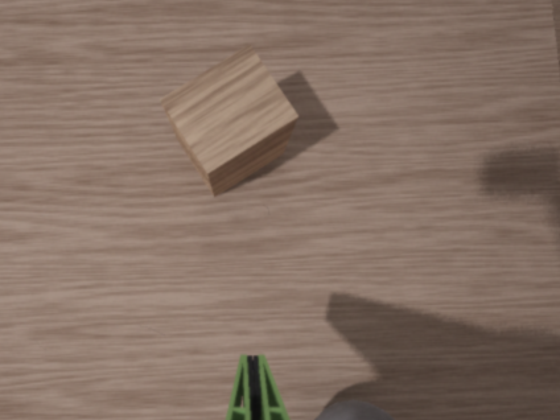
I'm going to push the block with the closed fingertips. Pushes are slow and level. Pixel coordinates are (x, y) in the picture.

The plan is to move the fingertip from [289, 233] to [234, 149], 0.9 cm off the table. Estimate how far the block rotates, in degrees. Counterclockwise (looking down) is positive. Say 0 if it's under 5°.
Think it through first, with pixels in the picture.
In the picture, it goes mostly up.
The center of mass is at [229, 130]. Projected to the push's height, it's at [230, 143].
The push's line passes through the center of mass.
Pushing up, through the center of mass, slides it with almost no turn.
Answer: 0
